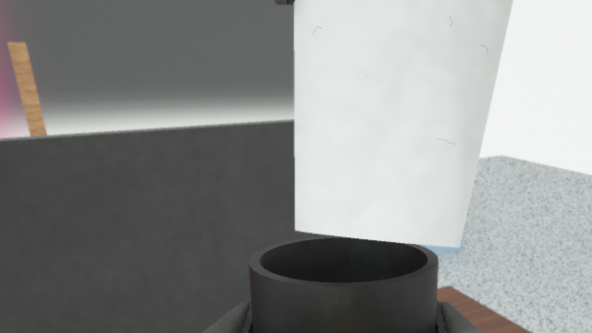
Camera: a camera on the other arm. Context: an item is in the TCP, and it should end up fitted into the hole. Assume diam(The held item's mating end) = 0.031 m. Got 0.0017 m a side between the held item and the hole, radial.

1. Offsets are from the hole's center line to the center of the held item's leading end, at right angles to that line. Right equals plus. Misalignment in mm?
6.5 mm
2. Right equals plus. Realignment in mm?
-6.5 mm
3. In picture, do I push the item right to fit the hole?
No
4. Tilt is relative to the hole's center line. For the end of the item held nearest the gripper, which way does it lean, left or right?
right
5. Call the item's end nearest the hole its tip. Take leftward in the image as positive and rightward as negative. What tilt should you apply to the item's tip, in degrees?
-6°
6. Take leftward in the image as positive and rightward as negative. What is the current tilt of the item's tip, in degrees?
6°
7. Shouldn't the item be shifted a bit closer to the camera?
No
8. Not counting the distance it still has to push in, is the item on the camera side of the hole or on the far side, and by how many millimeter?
On the camera side, 7.3 mm.
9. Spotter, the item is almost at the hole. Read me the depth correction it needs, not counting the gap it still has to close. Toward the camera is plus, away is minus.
-7.3 mm
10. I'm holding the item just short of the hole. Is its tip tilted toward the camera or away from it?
Toward the camera.
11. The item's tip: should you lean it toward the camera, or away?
away
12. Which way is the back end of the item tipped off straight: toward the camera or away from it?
The back end is tipped away from the camera.
